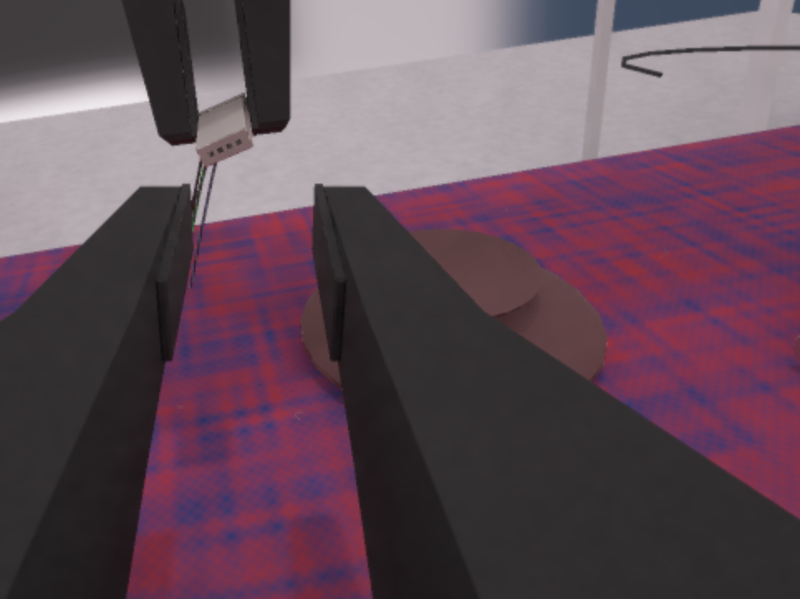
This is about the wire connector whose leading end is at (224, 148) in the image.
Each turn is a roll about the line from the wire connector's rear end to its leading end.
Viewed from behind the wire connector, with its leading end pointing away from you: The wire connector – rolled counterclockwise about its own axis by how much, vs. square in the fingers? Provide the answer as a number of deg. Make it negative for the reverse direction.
-17
